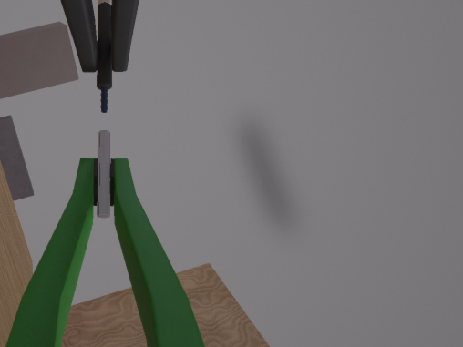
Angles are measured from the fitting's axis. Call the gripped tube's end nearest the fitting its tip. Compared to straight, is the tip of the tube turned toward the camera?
No
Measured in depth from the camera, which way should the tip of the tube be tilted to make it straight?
Toward the camera
